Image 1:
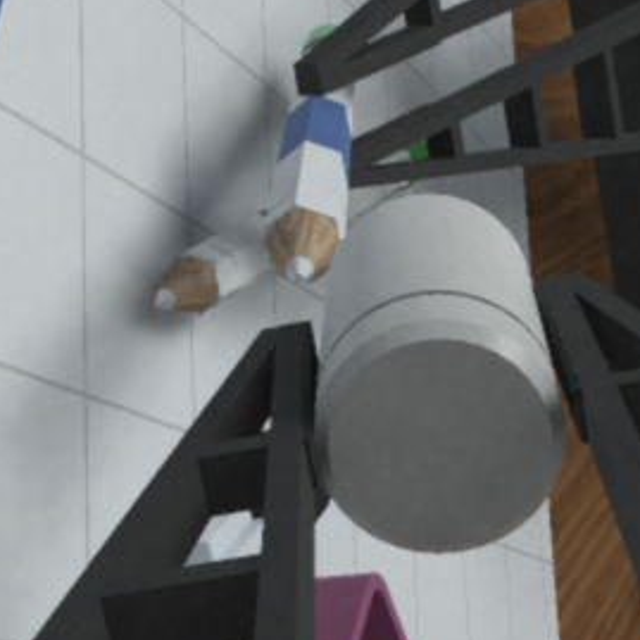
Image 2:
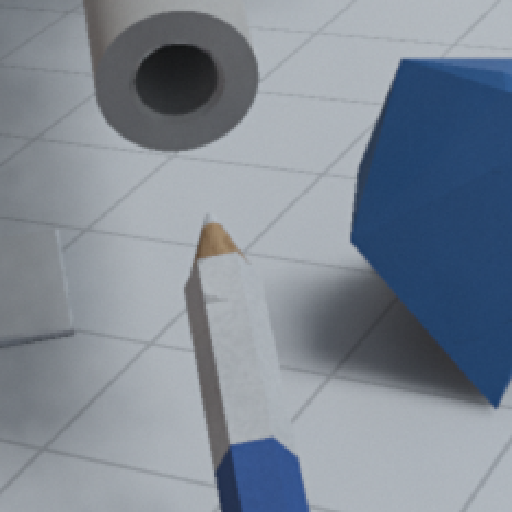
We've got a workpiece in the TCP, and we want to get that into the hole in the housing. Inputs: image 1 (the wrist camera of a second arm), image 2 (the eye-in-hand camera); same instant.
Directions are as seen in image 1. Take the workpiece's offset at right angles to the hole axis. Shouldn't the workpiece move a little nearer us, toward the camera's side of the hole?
Yes
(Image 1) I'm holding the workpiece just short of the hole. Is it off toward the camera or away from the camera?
It's off away from the camera.
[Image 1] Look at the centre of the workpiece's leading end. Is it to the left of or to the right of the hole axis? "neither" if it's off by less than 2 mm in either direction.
left
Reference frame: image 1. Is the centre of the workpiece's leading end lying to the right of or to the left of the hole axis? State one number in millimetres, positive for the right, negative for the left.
-13.1
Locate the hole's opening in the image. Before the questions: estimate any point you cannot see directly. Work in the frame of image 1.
(427,292)
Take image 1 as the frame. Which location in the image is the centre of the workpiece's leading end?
(298,278)
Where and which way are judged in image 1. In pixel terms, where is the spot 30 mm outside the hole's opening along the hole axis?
(421,211)
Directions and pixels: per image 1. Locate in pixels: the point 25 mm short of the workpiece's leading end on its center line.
(307,213)
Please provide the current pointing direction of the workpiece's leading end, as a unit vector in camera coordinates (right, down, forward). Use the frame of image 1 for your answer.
[-0.02, 0.31, -0.95]
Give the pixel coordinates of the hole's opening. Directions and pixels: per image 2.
(177,83)
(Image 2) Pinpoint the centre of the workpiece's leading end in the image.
(209,215)
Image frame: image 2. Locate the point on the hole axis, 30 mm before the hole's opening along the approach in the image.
(207,247)
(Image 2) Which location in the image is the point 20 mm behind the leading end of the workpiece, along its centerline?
(230,326)
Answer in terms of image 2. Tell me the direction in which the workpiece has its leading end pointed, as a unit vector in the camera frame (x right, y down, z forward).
[-0.13, -0.80, 0.59]
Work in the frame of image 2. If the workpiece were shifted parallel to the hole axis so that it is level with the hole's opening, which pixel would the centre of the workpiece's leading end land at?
(200,168)
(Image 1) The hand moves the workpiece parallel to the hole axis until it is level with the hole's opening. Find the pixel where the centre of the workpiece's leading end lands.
(294,306)
